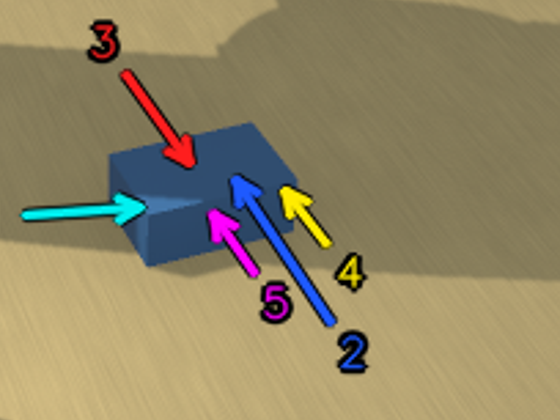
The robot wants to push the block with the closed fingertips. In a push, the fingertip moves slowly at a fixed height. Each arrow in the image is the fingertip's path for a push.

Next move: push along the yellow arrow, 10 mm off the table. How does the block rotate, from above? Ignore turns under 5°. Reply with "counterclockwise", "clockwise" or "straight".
counterclockwise
